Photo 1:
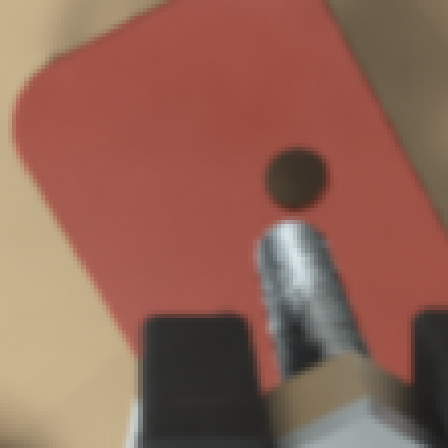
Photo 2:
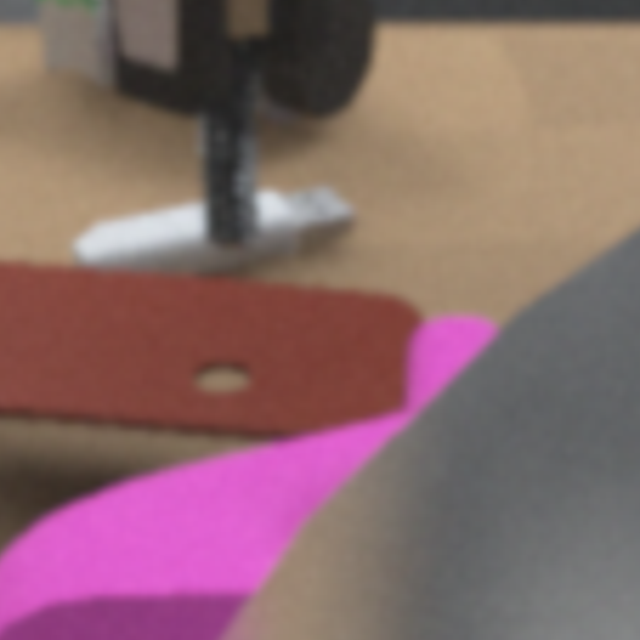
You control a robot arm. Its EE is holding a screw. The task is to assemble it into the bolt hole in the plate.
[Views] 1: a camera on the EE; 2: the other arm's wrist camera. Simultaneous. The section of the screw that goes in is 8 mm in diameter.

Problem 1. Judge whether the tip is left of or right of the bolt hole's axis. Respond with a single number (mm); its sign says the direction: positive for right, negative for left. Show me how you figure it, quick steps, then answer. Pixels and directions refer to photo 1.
Tip at (292, 255), bolt hole at (297, 179)
Gap along the axis ≈ 21.2 mm
Pushed straight in, it lands at (270, 180)
Its miss has a component of 25.6 px left
Scale that way ≈ 8.19 px/mm
Offset = 25.6 / 8.19 = 3.1 mm
Final answer: -3.1
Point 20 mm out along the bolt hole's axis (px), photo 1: (322, 249)
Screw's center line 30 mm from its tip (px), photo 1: (342, 426)
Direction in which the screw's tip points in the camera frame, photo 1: [0.02, -0.17, 0.98]
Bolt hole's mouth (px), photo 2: (222, 376)
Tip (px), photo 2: (231, 236)
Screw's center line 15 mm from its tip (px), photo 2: (228, 136)
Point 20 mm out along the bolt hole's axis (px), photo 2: (217, 253)
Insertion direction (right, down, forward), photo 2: [-0.03, 0.83, 0.56]
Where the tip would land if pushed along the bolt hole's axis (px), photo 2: (236, 366)
